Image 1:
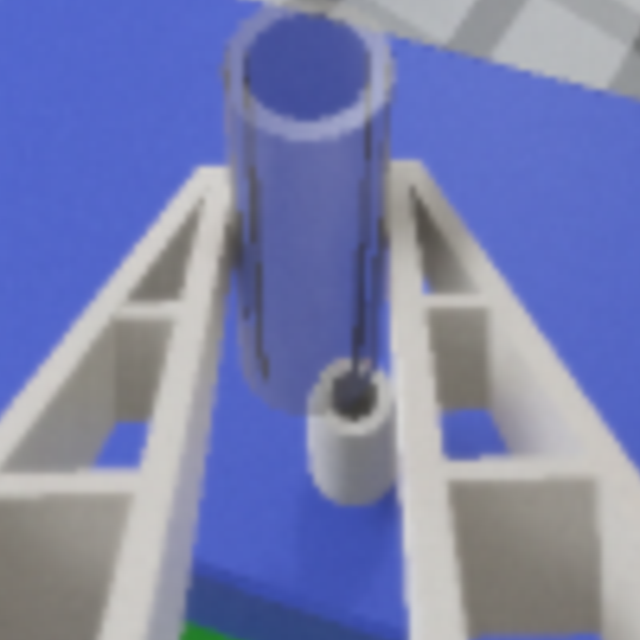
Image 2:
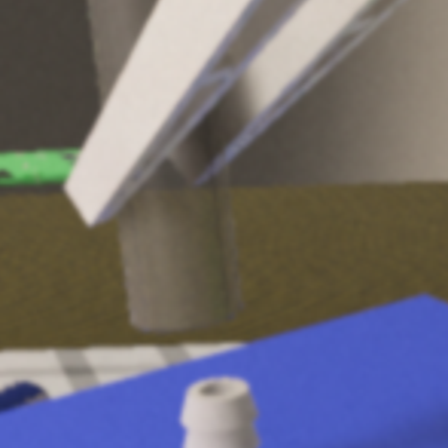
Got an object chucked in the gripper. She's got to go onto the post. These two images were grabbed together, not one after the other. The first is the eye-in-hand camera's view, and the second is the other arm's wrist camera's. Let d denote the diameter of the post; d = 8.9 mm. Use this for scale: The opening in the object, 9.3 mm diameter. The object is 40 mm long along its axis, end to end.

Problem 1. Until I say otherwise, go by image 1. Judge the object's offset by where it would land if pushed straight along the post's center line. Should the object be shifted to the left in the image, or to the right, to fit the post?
It should be shifted to the right.
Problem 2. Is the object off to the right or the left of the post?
It's off to the left.
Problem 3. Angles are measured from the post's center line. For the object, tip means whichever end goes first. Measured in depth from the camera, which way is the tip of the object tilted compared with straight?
Toward the camera
